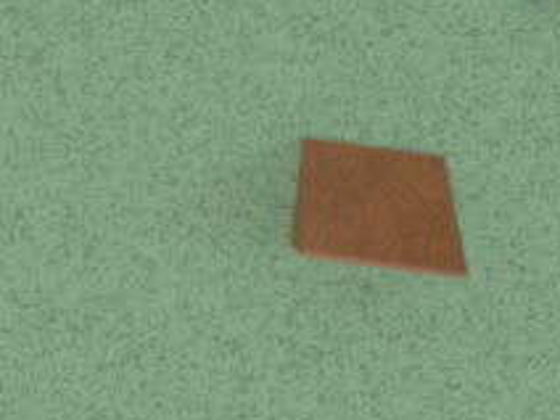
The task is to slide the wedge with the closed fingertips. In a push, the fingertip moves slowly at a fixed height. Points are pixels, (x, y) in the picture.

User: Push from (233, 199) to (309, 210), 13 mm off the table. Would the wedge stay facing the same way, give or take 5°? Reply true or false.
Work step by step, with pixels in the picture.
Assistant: In the picture, it goes mostly right.
The center of mass is at (372, 218).
The push's line passes through the center of mass.
Pushing right, through the center of mass, slides it with almost no turn.
Answer: true
